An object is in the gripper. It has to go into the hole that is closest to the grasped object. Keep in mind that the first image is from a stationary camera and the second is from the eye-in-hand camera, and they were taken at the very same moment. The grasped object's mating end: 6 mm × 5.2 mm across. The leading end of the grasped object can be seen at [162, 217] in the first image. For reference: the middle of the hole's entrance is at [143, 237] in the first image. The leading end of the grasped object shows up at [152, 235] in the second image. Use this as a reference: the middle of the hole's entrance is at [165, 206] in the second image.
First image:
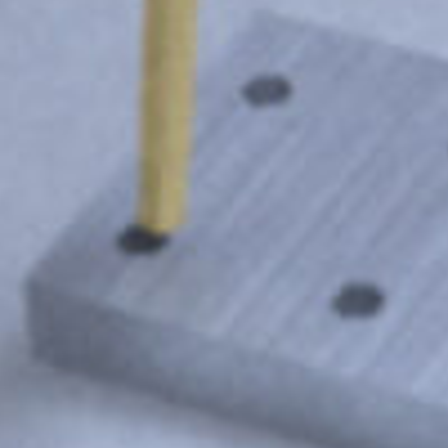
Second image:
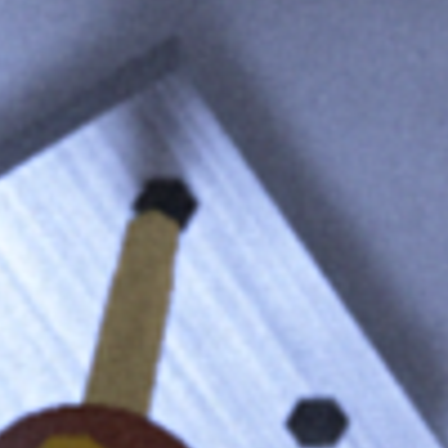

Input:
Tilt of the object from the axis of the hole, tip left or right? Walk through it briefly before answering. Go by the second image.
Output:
Tip at [152, 235]
30 mm back along its center line: [119, 389]
If it were straight, that would be at [161, 365]
The difference has a component of 43.5 px left
At about 11.81 px/mm, that's 43.5 / 11.81 = 3.7 mm
Its tail end leans asin(3.7 / 30) = 7° that way, so its tip points right
Final answer: right
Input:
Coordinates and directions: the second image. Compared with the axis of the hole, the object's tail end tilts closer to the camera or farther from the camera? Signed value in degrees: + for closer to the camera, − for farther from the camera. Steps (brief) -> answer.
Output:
If it were straight, the object would be seen about 22° from end-on
It's seen about 27° from end-on
Its tail end leans 27 - 22 = 5° farther from the camera, so its tip points closer to the camera
Final answer: -5
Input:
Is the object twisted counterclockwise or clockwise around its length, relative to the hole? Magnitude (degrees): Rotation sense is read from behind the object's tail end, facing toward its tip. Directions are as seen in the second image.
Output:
counterclockwise, 24 degrees
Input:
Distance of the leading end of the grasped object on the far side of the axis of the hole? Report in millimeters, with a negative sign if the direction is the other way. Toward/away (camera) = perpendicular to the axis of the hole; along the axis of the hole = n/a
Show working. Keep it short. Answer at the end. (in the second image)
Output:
The second image: tip at [152, 235], hole at [165, 206]
The first image: tip at [162, 217], hole at [143, 237]
Let g be the gap along the axis, d the offset away from the second image's camera, and s the offset to the right in the second image
s ≈ -1.4 mm
In the second image it looks 2.7 mm out along the axis: 0.36 g + 0.93 d + 0.01 s = 2.7
In the first image it looks 1.9 mm out along the axis: 0.77 g + 0.28 d + 0.58 s = 1.9
Solving: g = 2.9 mm, d = 1.8 mm
Final answer: 1.8
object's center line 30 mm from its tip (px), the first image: [170, 13]
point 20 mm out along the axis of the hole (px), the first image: [125, 96]
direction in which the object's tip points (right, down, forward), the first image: [-0.10, 0.82, 0.56]
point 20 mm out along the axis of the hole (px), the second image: [172, 285]
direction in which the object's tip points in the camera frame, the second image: [0.22, -0.40, 0.89]
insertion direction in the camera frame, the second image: [0.11, -0.33, 0.94]
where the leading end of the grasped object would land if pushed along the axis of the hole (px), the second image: [152, 225]
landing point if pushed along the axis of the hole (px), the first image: [164, 237]
